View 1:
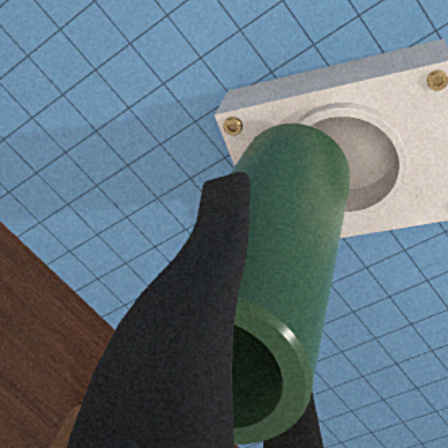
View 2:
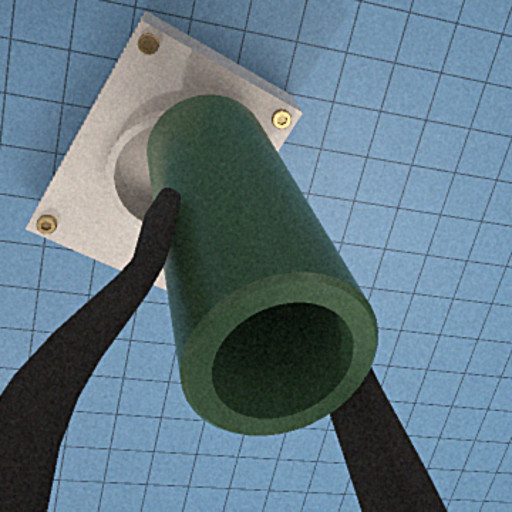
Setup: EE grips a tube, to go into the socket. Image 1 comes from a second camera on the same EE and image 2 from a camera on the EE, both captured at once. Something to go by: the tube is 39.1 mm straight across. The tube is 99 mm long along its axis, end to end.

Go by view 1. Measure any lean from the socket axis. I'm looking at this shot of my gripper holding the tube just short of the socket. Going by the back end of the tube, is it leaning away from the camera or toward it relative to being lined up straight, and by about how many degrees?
Toward the camera, 7°
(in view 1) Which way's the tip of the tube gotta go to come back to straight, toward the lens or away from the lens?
Toward
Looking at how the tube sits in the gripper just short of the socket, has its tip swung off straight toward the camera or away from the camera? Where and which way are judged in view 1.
Its tip has swung 7° away from the camera.
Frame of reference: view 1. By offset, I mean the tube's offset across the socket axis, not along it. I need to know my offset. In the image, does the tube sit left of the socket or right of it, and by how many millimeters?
Left of it, 16.3 mm
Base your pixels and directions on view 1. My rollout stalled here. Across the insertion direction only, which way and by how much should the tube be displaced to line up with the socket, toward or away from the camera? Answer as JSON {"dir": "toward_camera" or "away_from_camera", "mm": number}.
{"dir": "toward_camera", "mm": 3.3}
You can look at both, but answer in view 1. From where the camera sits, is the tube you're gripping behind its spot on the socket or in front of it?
Behind
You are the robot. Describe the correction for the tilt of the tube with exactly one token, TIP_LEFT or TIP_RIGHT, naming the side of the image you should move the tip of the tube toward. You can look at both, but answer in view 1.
TIP_LEFT
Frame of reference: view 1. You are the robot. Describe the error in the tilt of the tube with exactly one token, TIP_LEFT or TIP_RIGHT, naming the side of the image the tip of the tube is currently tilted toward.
TIP_RIGHT
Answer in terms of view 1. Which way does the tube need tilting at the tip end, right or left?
Left
